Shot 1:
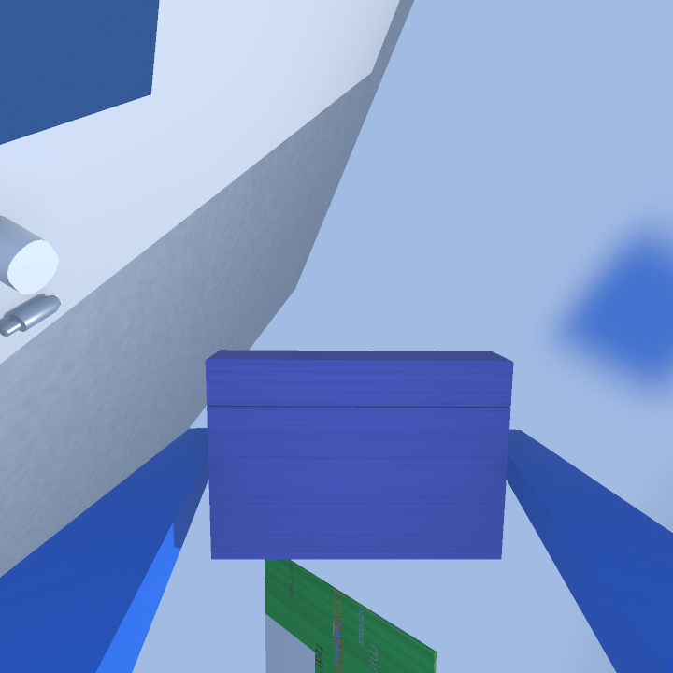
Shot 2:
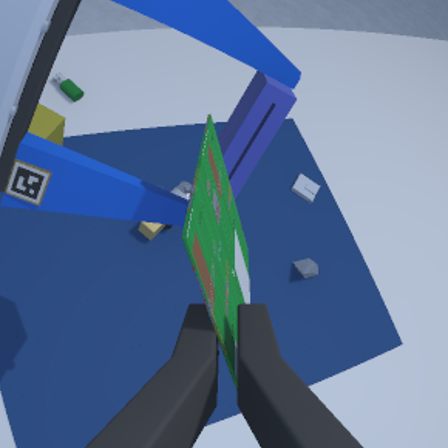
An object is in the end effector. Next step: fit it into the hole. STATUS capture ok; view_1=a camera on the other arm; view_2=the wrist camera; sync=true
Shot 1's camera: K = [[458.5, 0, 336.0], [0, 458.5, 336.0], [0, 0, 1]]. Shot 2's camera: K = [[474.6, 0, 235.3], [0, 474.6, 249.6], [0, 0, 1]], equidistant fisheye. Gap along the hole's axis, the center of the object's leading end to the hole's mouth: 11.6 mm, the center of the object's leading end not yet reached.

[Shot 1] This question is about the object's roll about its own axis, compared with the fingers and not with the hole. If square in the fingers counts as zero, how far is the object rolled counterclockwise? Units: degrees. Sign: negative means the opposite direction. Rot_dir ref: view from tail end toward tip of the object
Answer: 14.0
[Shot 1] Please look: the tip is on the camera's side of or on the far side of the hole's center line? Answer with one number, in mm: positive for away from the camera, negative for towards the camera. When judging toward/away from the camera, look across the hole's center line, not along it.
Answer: -1
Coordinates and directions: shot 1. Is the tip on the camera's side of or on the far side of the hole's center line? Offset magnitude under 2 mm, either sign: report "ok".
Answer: ok
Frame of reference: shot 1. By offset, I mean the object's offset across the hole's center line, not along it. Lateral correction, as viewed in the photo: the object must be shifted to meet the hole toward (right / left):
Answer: Right
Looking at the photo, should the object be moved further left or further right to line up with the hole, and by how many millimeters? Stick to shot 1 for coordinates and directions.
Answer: Further right, 4 mm
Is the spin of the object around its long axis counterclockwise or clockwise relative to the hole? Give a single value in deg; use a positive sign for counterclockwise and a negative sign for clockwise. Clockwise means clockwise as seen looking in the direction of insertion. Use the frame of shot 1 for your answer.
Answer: 43.2
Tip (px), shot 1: [336, 589]
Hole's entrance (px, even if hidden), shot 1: [355, 543]
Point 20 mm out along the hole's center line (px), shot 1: [354, 618]
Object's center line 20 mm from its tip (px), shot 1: [335, 663]
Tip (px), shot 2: [229, 185]
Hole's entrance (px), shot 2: [237, 165]
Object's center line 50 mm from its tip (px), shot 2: [227, 258]
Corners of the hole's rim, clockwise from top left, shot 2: [271, 104], [274, 106], [206, 220], [203, 218]
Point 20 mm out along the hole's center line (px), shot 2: [237, 185]
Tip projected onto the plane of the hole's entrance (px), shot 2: [229, 173]
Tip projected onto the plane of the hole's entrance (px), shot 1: [337, 545]
